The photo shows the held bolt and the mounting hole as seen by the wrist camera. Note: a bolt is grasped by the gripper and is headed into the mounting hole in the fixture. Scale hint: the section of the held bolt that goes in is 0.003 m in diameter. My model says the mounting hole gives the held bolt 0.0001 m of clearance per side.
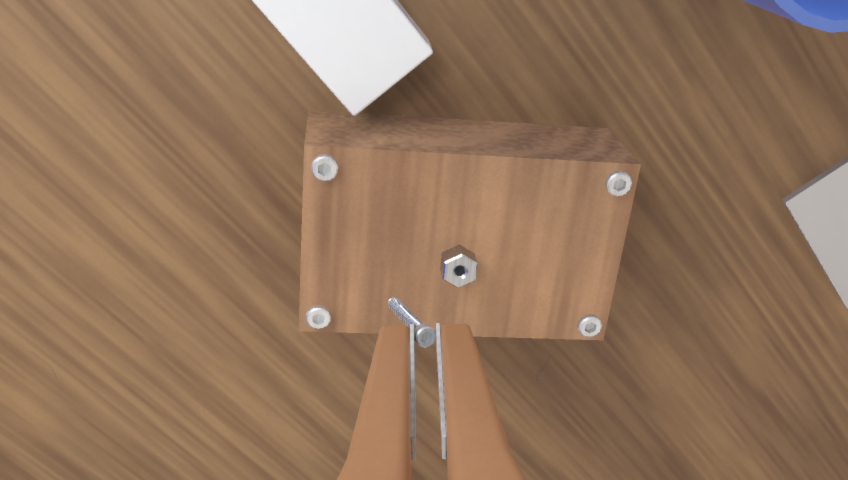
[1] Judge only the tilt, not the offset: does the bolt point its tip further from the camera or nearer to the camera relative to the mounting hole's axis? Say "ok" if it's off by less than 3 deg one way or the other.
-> Further
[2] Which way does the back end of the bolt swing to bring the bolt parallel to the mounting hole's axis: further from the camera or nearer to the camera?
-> Further
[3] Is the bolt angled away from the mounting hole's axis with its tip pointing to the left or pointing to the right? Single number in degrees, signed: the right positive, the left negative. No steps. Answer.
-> -15.6
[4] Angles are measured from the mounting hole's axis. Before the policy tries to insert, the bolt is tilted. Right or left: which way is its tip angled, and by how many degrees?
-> Left, 15.6 degrees
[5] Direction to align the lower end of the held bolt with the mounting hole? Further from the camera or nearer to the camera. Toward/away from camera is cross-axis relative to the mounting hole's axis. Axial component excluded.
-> Further
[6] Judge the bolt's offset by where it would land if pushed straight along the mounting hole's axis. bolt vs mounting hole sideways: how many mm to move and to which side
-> 18 mm, right
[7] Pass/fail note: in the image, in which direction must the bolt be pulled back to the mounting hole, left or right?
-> Right
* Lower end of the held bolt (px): [393, 302]
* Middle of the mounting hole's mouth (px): [460, 271]
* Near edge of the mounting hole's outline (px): [459, 266]
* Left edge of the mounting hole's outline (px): [454, 273]
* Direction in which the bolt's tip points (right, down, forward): [-0.32, -0.23, 0.92]
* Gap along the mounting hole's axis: 29 mm
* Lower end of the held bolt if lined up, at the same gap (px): [475, 327]
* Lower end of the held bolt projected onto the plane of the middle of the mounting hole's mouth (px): [387, 249]
